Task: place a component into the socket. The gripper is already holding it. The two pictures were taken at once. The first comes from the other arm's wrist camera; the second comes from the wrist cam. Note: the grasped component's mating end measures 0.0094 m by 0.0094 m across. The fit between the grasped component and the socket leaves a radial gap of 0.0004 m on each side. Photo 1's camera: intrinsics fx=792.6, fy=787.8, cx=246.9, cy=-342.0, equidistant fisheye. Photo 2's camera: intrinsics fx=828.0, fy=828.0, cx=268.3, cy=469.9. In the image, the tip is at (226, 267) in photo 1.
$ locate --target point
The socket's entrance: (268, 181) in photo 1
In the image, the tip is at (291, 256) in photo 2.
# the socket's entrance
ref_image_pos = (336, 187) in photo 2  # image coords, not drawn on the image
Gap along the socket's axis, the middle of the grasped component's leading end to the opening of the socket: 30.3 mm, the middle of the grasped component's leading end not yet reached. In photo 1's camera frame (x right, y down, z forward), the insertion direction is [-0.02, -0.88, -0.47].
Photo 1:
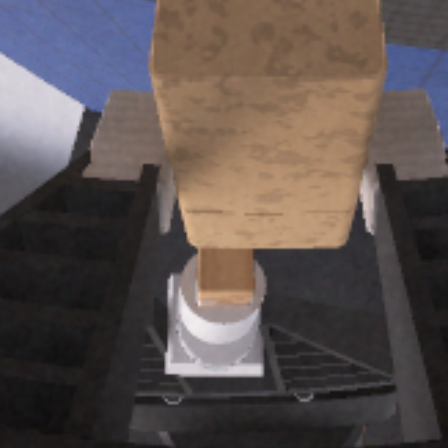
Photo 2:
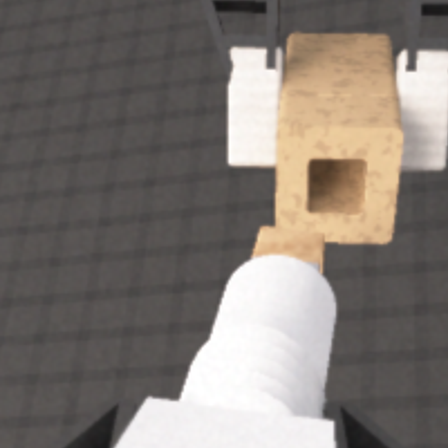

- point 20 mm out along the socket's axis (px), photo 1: (267, 228)
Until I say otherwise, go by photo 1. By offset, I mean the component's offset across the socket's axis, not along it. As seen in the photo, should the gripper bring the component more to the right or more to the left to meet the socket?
It should bring it more to the right.
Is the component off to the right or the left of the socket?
It's off to the left.
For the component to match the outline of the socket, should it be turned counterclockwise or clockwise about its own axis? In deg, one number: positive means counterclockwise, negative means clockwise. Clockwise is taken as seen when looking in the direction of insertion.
2
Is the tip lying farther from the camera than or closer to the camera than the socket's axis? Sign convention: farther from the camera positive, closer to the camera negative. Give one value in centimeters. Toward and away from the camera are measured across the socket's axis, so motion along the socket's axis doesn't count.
-0.35
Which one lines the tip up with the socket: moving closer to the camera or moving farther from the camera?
farther
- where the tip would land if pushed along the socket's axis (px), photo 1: (218, 205)
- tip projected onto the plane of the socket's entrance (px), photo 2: (298, 164)
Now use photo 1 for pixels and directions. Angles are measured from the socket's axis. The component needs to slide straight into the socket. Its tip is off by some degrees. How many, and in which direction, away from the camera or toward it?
2 degrees, toward the camera.
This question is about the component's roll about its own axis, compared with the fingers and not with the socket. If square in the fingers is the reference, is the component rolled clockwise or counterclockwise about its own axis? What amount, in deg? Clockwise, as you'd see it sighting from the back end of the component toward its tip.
0°
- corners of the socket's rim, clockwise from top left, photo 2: (308, 158), (368, 160), (363, 215), (306, 213)
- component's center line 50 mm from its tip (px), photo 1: (215, 322)
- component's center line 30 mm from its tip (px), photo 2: (260, 390)
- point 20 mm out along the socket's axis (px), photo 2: (336, 246)
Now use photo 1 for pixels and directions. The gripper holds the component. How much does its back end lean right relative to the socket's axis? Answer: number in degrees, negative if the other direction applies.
-5
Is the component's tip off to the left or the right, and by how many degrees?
The right, 5°
